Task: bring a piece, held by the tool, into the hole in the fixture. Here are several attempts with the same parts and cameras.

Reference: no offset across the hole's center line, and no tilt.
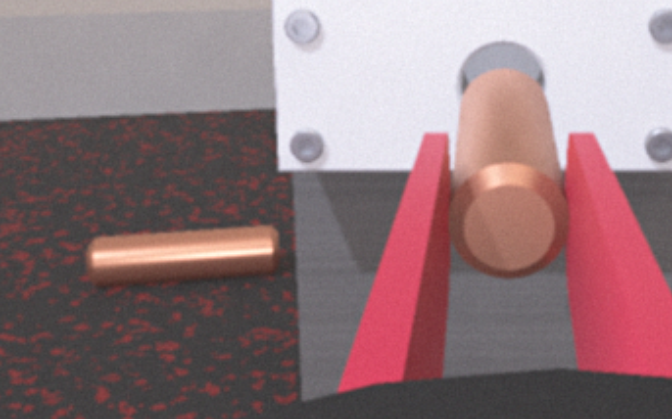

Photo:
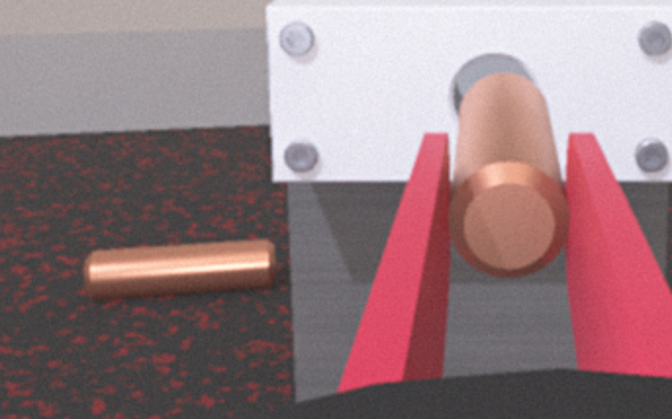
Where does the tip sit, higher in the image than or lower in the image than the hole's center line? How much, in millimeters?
1.7 mm higher
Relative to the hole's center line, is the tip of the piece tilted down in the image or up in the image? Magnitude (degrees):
0 degrees
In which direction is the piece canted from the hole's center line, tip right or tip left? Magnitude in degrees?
0 degrees
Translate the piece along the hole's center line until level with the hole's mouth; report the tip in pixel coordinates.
[503, 89]

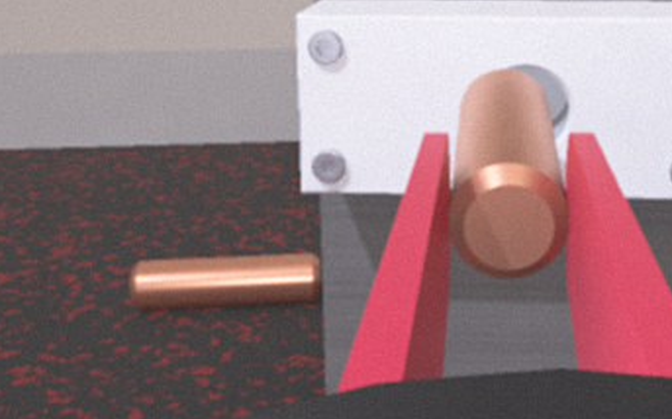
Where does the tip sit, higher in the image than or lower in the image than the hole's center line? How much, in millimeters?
3.2 mm higher
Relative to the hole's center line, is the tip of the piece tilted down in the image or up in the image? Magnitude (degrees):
2 degrees up
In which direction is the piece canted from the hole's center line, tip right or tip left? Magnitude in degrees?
4 degrees left
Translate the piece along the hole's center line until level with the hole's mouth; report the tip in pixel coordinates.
[508, 93]

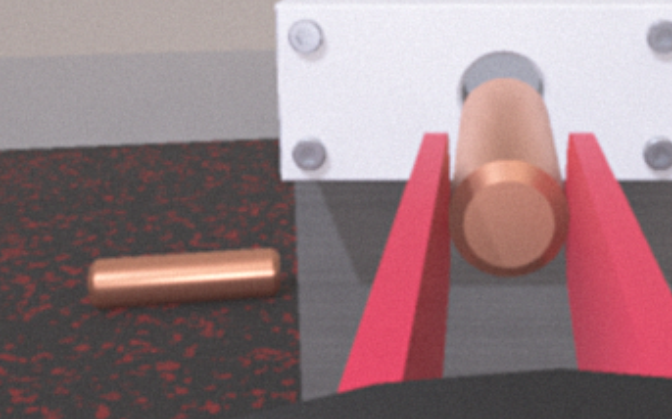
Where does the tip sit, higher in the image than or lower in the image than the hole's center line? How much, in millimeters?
0.0 mm
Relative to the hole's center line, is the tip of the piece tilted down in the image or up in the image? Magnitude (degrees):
0 degrees
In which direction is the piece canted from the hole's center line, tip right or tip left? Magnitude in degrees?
0 degrees
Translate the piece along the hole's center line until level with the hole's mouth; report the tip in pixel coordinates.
[503, 96]

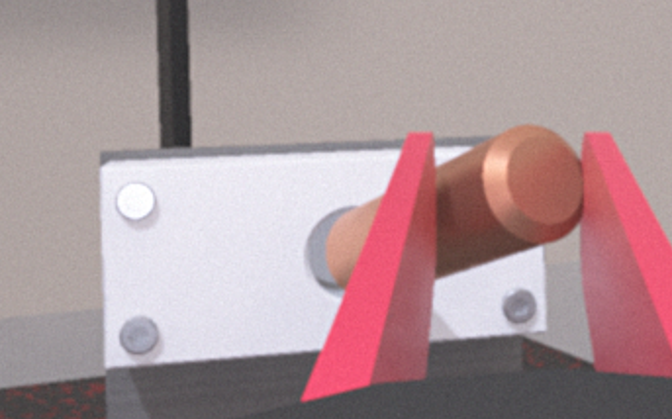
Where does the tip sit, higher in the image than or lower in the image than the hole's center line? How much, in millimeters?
1.7 mm higher
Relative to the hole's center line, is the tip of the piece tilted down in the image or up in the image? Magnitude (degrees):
16 degrees down
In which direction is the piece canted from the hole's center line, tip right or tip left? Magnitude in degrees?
15 degrees left
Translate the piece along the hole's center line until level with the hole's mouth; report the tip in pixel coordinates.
[353, 245]

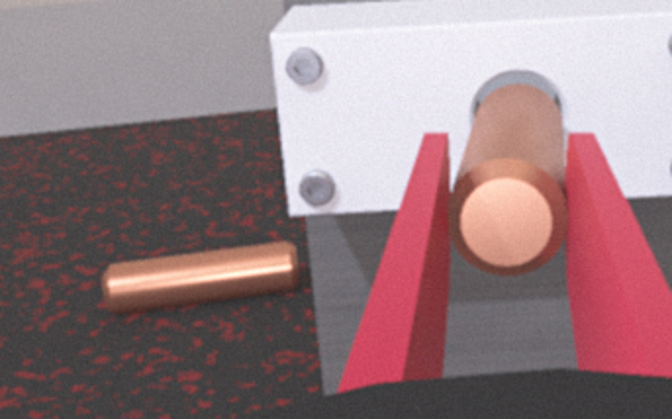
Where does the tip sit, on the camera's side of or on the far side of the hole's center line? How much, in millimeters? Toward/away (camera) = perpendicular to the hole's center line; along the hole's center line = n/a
0.1 mm to the camera's side
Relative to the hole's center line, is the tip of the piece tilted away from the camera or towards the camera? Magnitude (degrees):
6 degrees away
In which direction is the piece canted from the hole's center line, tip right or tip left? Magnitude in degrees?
3 degrees right
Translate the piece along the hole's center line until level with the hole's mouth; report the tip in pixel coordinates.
[518, 116]

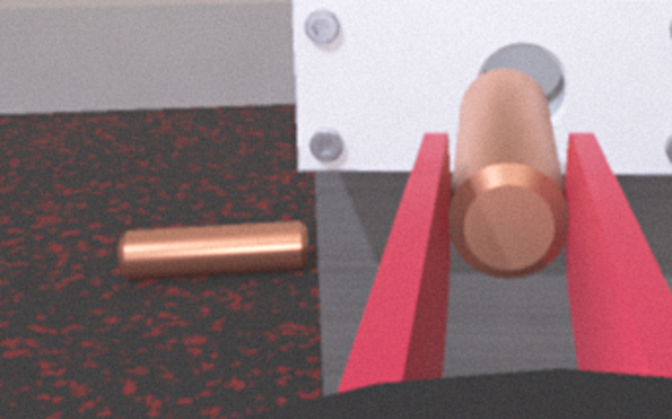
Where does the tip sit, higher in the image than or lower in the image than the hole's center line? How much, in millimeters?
0.2 mm higher
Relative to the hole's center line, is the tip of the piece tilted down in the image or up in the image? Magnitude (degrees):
0 degrees
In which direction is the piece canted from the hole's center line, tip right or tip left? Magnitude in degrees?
2 degrees left
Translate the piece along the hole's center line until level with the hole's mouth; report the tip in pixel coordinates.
[506, 87]

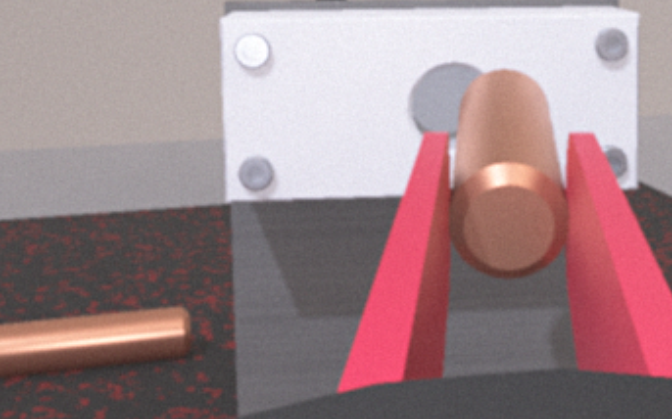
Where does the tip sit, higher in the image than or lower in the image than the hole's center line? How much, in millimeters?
2.3 mm higher
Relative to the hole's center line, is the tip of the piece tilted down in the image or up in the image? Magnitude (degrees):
7 degrees up
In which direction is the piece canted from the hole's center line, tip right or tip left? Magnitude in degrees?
7 degrees right
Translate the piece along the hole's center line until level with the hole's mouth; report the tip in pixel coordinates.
[491, 95]
